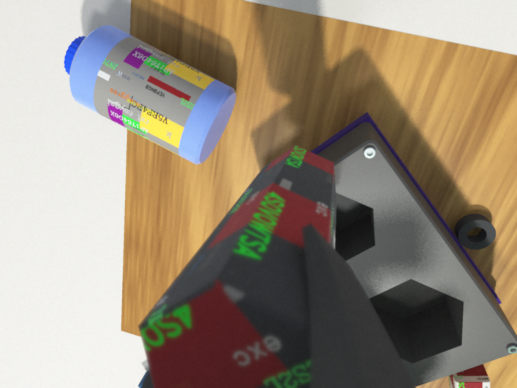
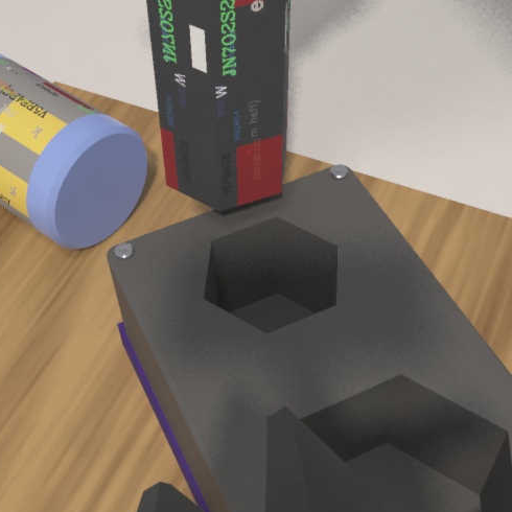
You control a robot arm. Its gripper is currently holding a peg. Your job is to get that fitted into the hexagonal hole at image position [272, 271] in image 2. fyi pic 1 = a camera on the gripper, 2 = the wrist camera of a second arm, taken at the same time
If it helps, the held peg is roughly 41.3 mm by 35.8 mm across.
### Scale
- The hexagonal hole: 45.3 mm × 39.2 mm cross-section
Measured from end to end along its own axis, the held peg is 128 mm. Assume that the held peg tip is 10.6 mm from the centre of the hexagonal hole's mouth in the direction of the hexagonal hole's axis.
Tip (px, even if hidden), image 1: [299, 184]
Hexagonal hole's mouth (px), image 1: [337, 229]
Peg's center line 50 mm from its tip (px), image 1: [286, 222]
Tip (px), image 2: [227, 169]
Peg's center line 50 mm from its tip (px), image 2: [222, 28]
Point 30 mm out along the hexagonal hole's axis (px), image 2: [271, 204]
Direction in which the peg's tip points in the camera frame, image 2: [0.00, 0.68, 0.74]
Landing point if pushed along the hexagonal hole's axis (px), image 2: [229, 192]
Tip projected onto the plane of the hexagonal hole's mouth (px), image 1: [301, 177]

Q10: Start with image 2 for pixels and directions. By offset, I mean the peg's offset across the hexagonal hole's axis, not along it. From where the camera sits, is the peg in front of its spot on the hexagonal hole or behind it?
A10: behind

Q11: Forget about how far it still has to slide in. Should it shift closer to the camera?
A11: Yes

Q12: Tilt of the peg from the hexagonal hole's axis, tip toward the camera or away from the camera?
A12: Toward

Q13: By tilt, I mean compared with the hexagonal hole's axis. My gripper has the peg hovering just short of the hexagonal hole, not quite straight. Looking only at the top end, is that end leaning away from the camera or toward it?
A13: Away from the camera.

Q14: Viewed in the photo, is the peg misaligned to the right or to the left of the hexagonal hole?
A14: Left

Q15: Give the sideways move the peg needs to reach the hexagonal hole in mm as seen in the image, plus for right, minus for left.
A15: +12.3 mm

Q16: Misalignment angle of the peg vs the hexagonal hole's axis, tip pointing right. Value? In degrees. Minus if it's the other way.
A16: -1

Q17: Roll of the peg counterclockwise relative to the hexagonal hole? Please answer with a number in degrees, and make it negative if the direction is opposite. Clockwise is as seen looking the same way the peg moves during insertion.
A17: -1

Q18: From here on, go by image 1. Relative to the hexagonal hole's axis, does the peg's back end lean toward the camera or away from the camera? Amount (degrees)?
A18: Toward, 5°

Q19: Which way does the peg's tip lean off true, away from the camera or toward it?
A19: Away
